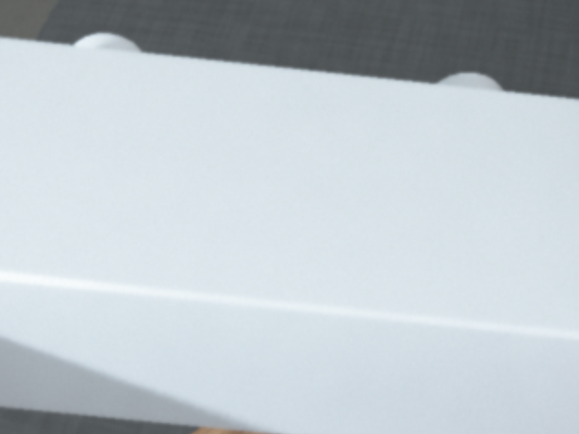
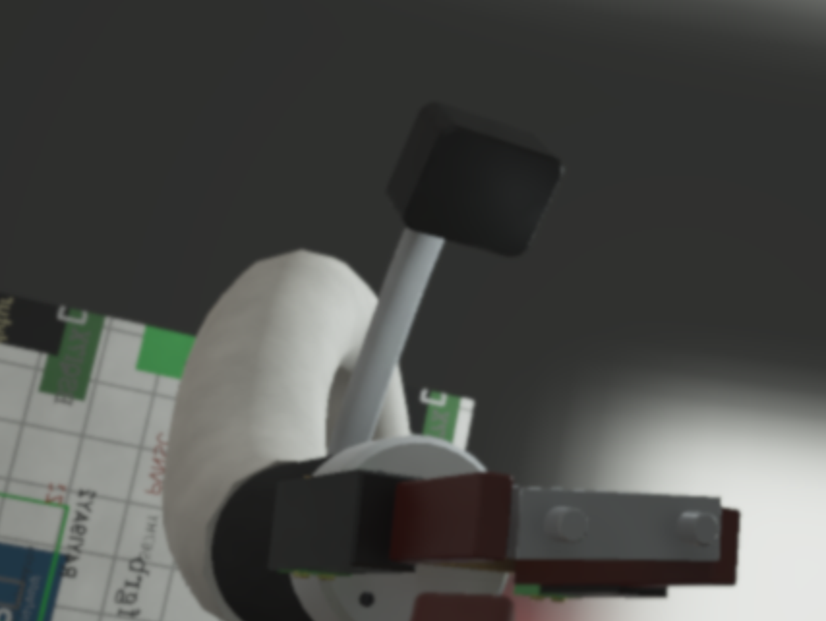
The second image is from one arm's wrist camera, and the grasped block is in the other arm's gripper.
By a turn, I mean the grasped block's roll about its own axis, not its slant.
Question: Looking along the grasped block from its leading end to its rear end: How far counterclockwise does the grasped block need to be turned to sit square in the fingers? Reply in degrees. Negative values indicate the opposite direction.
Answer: -5
